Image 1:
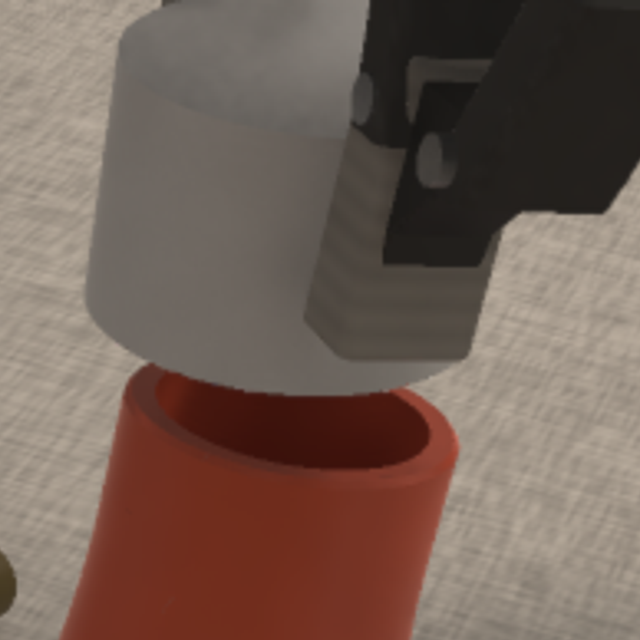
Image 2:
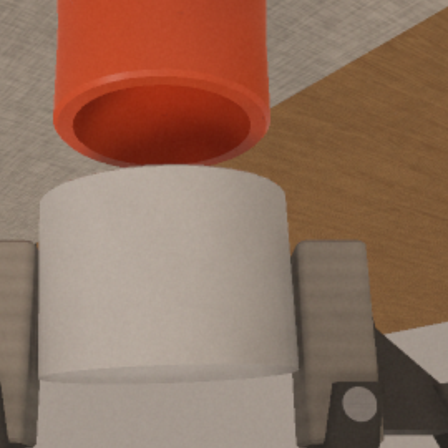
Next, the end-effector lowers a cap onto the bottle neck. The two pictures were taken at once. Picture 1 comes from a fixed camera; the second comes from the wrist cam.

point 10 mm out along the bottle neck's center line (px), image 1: x=314, y=319
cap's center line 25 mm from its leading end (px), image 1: x=318, y=72
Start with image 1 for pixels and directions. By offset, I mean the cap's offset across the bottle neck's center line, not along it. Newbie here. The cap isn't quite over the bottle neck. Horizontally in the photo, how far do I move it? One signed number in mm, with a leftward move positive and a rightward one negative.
-4 mm
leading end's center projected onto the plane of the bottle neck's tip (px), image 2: x=162, y=141
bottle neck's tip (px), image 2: x=161, y=129
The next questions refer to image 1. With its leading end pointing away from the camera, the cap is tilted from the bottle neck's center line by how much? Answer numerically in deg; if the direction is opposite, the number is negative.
4
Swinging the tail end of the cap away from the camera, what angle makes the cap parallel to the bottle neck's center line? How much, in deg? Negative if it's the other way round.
4
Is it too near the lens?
Yes
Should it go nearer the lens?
No
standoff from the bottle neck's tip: 11 mm
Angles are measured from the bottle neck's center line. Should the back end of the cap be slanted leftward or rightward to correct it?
It should be slanted rightward.
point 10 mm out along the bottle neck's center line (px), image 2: x=161, y=189
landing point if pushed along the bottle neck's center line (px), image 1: x=252, y=411
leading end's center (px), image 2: x=162, y=204
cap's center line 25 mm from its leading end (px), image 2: x=168, y=367
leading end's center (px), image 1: x=276, y=311
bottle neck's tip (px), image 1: x=291, y=411
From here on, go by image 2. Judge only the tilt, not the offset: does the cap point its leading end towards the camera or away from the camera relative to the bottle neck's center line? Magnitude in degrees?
towards, 4 degrees
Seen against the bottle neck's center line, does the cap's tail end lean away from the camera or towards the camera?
away
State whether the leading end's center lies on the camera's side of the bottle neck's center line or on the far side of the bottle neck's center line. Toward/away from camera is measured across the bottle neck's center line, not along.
far side
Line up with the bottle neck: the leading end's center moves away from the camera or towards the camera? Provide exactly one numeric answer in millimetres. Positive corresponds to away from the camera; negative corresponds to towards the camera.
-4
